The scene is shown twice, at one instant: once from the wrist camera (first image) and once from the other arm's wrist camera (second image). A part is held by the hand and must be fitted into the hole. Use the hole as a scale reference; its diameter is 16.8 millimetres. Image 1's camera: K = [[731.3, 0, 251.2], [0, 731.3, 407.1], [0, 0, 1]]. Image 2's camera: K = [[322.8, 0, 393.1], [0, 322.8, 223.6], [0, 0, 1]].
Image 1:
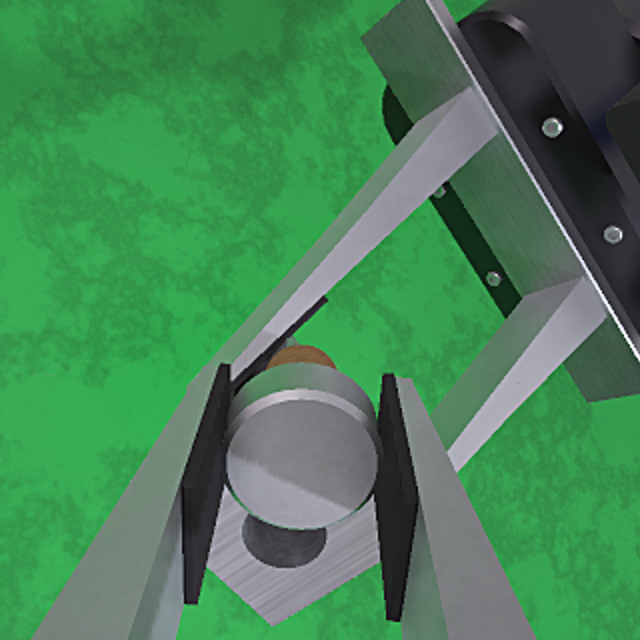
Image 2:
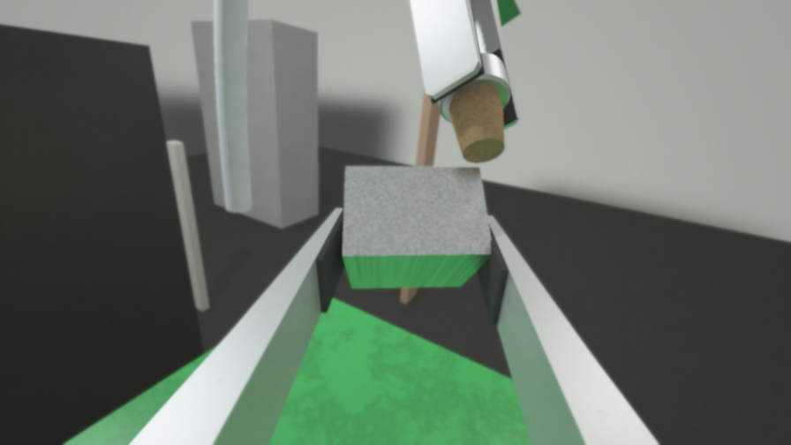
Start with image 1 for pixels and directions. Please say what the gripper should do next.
Move the part 1 mm left and 35 mm to the far side. Then push it straight in.
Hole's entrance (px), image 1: [284, 534]
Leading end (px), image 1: [301, 378]
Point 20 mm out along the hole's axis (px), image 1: [279, 604]
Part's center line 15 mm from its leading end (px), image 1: [301, 418]
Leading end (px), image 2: [483, 151]
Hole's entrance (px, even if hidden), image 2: [397, 197]
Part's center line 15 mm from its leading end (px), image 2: [476, 112]
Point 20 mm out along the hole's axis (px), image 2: [396, 152]
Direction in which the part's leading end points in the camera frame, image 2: [0.05, 0.92, -0.39]
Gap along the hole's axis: 2 mm
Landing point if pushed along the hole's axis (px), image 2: [484, 156]
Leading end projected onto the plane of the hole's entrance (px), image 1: [301, 373]
